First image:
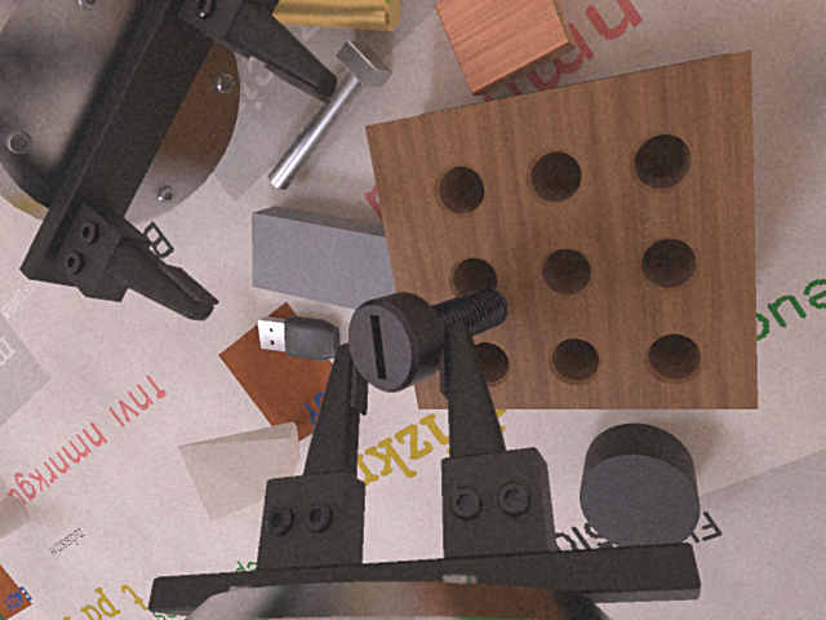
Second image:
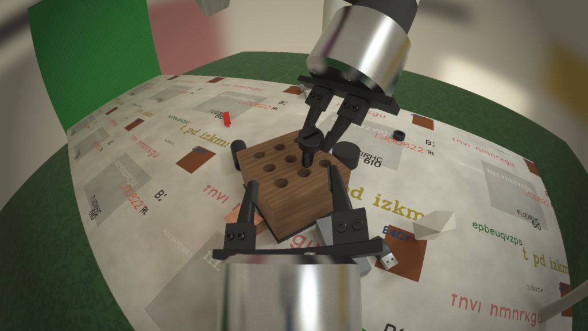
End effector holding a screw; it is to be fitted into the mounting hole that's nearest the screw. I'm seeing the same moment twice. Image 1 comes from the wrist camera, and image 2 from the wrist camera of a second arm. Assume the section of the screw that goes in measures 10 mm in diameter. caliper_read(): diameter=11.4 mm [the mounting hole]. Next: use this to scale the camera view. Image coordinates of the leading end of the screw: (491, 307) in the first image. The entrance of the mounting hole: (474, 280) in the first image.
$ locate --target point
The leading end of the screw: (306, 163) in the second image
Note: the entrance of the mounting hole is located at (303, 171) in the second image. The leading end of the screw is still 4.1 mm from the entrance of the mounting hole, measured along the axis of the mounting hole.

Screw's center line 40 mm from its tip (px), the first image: (379, 347)
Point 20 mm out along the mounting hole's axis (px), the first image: (451, 305)
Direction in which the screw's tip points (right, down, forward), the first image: [0.65, -0.20, 0.74]
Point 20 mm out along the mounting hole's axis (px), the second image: (303, 153)
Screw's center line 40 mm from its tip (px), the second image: (311, 135)
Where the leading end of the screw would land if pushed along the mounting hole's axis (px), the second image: (306, 166)
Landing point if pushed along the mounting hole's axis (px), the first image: (495, 302)

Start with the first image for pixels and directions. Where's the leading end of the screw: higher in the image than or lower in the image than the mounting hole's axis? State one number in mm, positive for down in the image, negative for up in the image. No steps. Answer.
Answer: +5.0

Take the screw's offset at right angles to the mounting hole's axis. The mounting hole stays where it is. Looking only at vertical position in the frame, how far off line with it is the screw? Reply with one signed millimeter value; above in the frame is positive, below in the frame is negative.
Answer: -5.0 mm

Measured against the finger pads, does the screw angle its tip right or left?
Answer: Right

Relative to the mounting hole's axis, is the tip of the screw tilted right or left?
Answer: Right

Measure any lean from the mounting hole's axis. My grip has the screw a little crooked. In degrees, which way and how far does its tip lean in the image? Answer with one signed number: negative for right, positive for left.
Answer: -21°

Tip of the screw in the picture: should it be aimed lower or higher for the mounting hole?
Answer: higher

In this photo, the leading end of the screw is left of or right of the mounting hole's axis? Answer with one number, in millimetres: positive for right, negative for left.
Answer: +5.7
